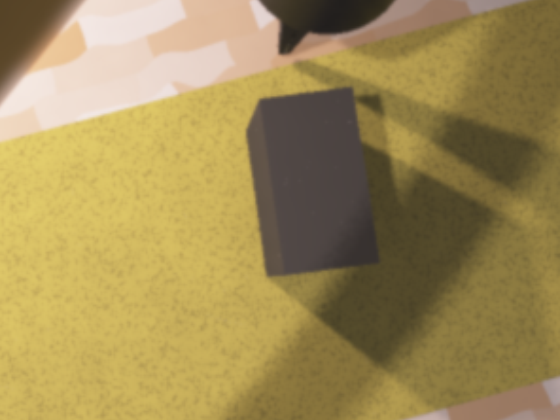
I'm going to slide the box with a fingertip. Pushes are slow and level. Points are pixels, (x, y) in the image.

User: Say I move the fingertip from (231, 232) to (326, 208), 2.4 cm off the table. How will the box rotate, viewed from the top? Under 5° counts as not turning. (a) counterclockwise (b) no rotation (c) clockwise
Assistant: a
